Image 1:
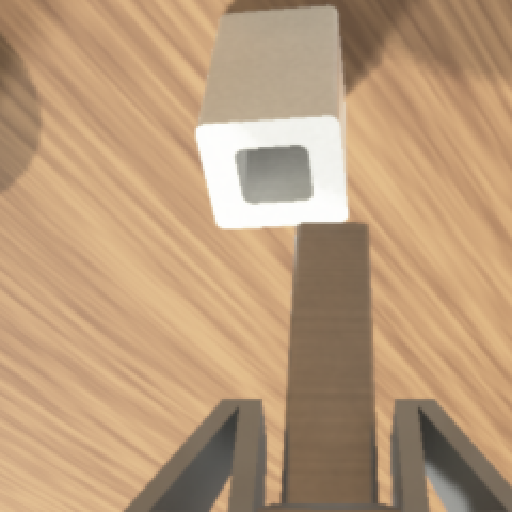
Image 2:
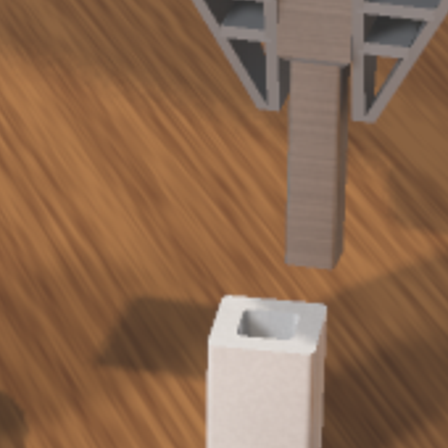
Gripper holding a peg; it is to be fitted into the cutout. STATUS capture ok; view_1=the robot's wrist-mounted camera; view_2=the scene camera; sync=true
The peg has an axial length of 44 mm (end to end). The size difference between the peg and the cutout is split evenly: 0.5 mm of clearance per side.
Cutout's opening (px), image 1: (274, 175)
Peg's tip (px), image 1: (332, 249)
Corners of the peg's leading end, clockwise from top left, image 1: (295, 221), (369, 222), (367, 274), (297, 273)
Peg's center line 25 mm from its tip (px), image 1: (330, 471)
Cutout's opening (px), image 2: (268, 324)
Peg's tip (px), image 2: (314, 256)
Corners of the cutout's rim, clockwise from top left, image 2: (243, 308), (300, 313), (292, 340), (235, 335)
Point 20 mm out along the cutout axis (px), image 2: (271, 196)
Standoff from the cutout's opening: 11.4 mm
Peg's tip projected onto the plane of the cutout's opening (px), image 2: (311, 328)
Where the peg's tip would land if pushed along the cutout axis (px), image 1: (332, 172)

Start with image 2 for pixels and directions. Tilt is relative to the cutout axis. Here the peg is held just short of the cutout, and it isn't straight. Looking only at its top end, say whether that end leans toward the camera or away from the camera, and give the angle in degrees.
Away from the camera, 2°

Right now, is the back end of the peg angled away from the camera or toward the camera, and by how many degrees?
Away from the camera, 2 degrees

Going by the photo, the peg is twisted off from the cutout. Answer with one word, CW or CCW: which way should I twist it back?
CCW

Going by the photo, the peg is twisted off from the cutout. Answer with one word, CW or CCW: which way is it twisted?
CW

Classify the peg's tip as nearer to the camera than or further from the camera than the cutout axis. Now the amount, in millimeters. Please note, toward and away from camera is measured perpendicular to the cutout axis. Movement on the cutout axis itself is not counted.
Nearer, 0.8 mm
